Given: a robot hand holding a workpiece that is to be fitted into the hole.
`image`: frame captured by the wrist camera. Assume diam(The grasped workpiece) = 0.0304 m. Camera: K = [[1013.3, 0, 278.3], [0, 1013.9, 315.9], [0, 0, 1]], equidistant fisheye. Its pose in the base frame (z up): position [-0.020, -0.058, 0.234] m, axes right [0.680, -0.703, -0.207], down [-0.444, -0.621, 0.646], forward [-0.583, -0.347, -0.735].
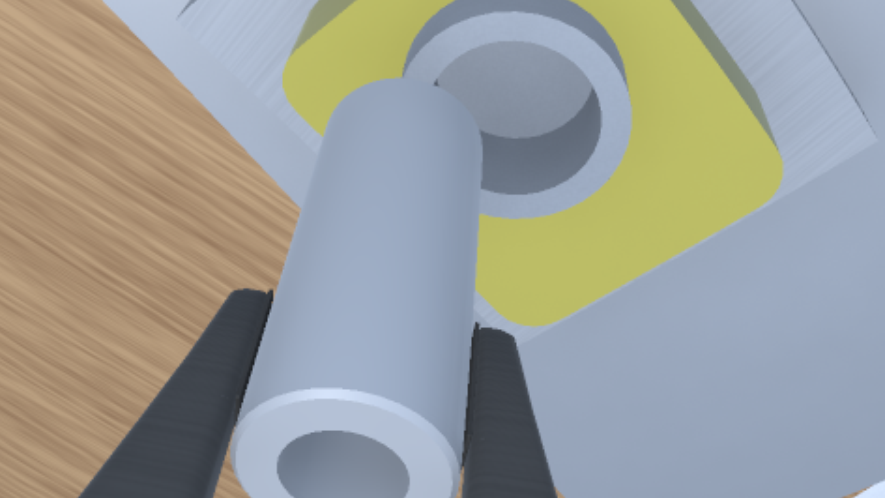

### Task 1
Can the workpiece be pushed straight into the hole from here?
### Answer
Not yet. Shift the workpiece 21 mm right and 3 mm toward the camera. Then push it straight in.
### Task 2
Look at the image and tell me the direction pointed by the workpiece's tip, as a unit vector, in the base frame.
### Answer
[-0.01, 0.01, -1.00]
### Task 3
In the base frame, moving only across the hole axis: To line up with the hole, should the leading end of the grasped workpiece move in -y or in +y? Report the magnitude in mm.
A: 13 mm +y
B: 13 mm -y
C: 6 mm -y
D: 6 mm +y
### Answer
B
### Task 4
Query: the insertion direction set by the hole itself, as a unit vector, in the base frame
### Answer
[0.00, 0.00, -1.00]
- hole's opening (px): [513, 121]
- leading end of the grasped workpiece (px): [403, 148]
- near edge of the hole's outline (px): [525, 41]
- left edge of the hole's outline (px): [426, 109]
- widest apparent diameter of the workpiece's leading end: 159 px
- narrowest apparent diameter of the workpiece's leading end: 134 px
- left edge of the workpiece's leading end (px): [324, 139]
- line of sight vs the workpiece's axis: 32°
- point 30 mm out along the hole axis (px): [510, 206]
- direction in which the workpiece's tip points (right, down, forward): [0.19, -0.65, 0.74]
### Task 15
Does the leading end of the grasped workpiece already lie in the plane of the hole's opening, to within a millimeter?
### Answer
no
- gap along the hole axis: 10 mm
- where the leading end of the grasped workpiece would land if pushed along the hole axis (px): [408, 121]
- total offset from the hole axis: 21 mm
